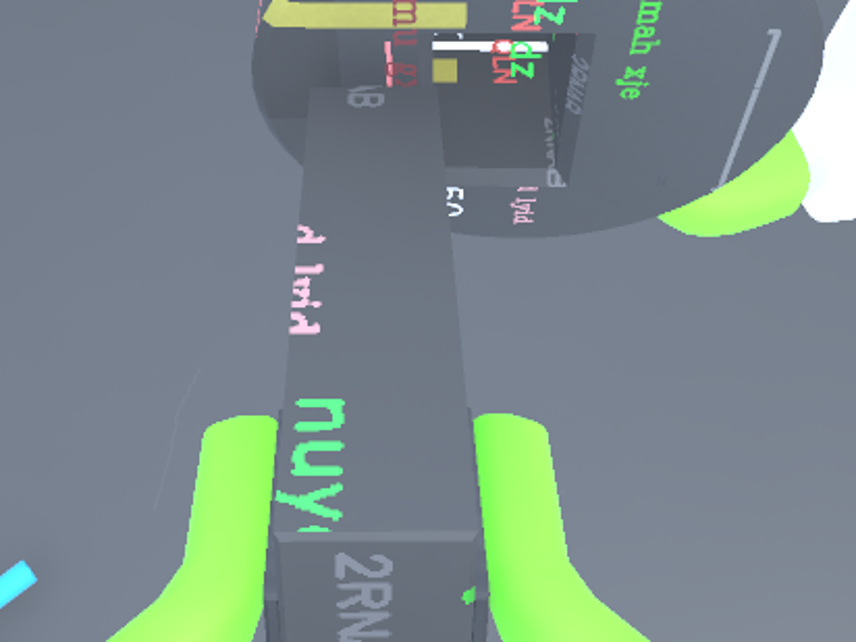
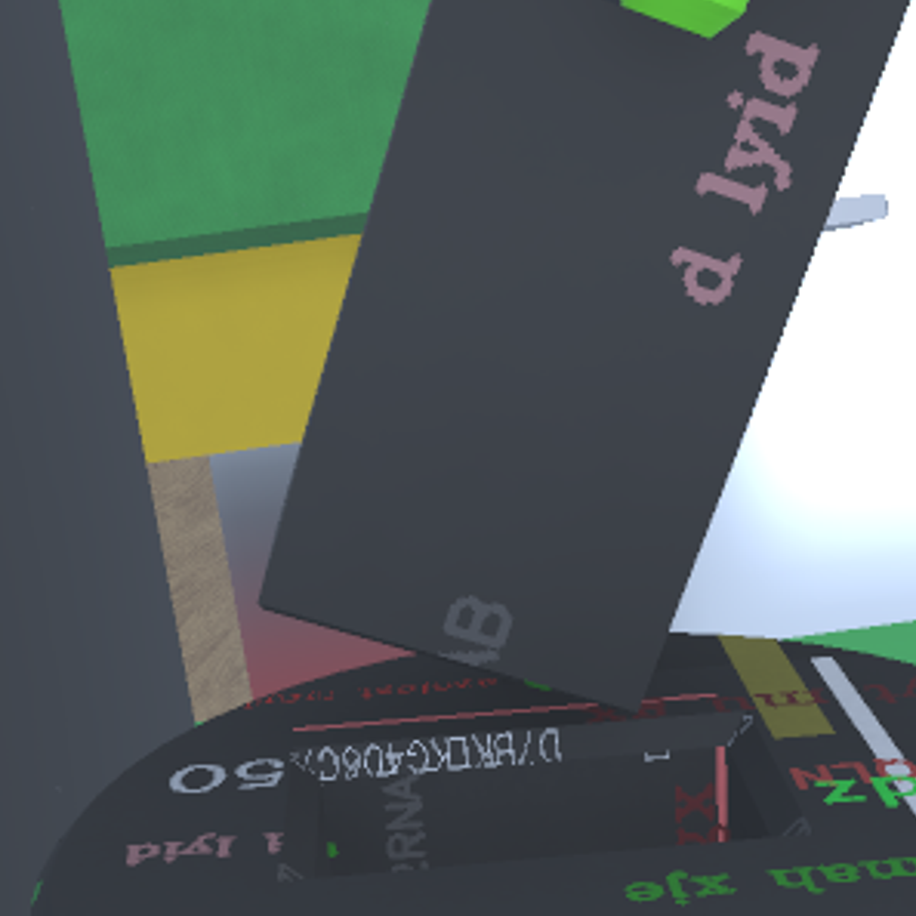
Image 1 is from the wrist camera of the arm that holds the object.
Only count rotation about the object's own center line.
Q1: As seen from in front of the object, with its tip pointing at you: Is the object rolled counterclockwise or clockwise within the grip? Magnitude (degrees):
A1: 0°
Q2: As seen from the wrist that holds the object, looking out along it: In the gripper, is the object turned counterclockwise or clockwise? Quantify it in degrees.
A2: 0°
